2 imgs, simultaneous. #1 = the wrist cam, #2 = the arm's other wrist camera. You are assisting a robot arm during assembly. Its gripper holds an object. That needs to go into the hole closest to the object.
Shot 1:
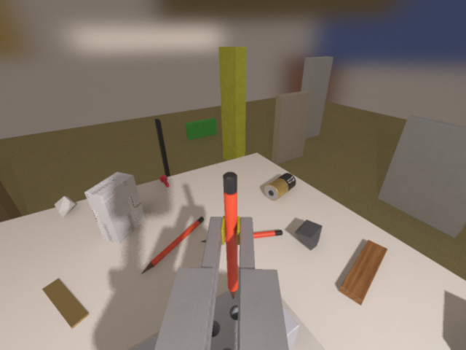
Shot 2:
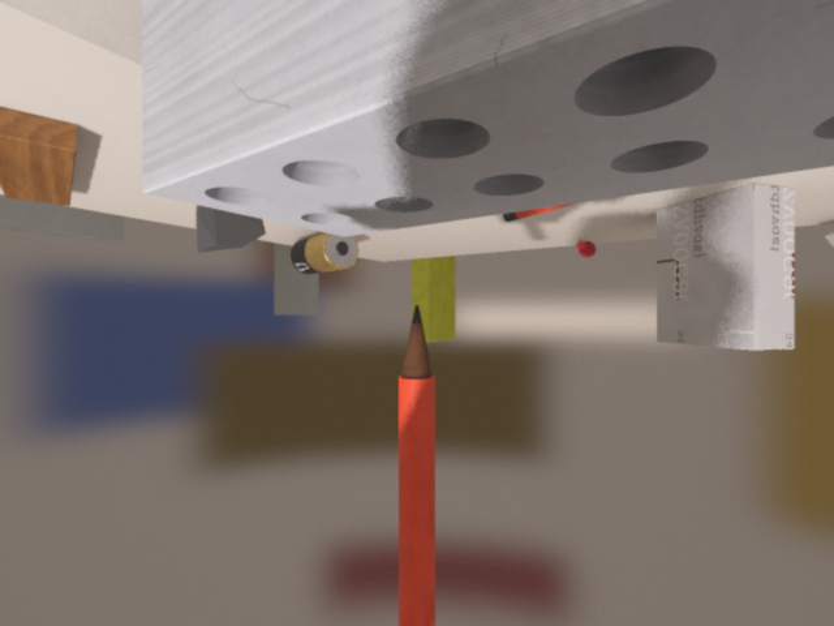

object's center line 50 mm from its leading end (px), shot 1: (232,259)
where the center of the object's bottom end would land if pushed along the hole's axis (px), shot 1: (233,313)
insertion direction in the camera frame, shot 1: [0.02, 0.86, 0.50]
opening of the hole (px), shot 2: (404,205)
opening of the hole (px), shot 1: (236,312)
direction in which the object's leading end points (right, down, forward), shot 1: [0.02, 0.86, 0.50]
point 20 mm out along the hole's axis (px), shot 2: (404,290)
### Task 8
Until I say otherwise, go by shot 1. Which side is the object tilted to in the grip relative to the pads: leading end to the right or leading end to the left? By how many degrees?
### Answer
0 deg
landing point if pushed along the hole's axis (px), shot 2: (416,203)
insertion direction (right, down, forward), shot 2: [0.00, -1.00, 0.00]
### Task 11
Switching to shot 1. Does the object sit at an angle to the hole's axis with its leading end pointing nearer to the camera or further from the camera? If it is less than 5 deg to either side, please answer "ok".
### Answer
ok
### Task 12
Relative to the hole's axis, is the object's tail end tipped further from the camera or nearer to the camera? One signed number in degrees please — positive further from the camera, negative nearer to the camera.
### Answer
0
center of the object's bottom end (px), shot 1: (233,298)
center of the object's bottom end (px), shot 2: (416,305)
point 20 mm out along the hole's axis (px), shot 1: (236,299)
